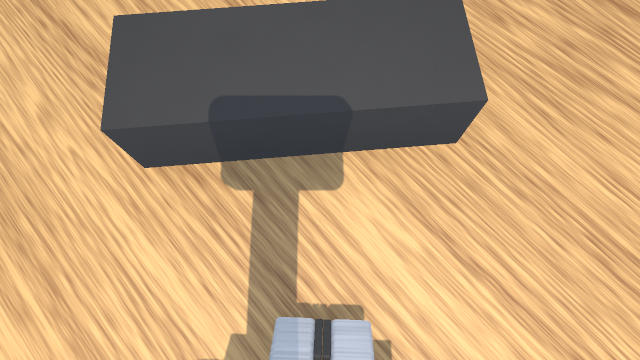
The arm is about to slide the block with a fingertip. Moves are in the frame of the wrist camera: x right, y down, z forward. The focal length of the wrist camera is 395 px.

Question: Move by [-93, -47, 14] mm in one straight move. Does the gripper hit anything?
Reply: No

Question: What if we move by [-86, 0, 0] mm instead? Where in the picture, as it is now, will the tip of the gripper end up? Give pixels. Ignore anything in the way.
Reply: [58, 333]
